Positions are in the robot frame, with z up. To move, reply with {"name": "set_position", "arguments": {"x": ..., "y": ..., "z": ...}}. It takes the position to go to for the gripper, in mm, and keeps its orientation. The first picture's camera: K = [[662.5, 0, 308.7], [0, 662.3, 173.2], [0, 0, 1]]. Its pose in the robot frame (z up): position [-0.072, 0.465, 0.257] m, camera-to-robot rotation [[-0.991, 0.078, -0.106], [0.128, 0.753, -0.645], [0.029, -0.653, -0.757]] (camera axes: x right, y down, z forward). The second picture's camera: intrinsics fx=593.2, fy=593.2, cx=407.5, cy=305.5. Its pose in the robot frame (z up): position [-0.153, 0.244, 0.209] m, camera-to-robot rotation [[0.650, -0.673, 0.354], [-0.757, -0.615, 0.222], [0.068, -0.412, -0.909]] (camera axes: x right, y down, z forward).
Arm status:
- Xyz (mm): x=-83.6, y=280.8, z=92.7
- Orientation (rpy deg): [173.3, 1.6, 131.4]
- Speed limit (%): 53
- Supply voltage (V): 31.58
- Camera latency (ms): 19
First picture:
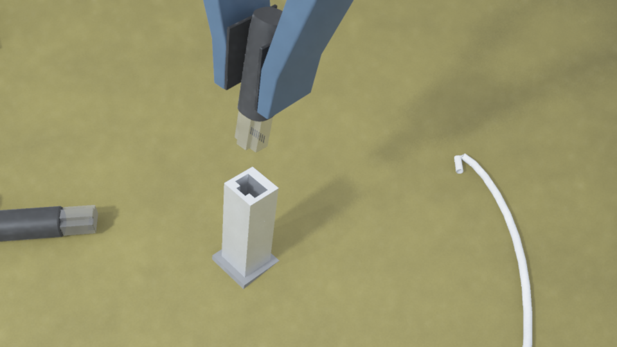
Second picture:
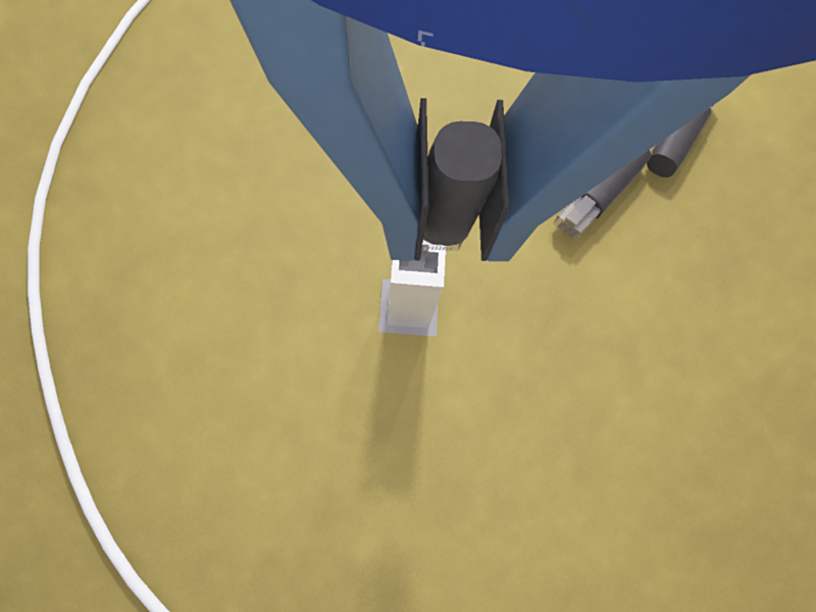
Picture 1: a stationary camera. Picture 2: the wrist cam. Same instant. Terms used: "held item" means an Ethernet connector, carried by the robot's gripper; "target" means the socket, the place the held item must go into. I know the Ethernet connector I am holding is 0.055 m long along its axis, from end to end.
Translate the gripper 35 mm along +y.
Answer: {"name": "set_position", "arguments": {"x": -83.6, "y": 315.8, "z": 92.7}}
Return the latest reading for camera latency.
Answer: 19 ms
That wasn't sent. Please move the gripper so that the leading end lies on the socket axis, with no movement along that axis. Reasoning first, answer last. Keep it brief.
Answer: Now at x=-83.6, y=280.8, z=92.7
Move by x=-1.0, y=3.7, z=0.2
x: -83.6 - 1.0 = -84.6
y: 280.8 + 3.7 = 284.5
z: 92.7 + 0.2 = 92.9
Answer: {"name": "set_position", "arguments": {"x": -84.6, "y": 284.5, "z": 92.9}}
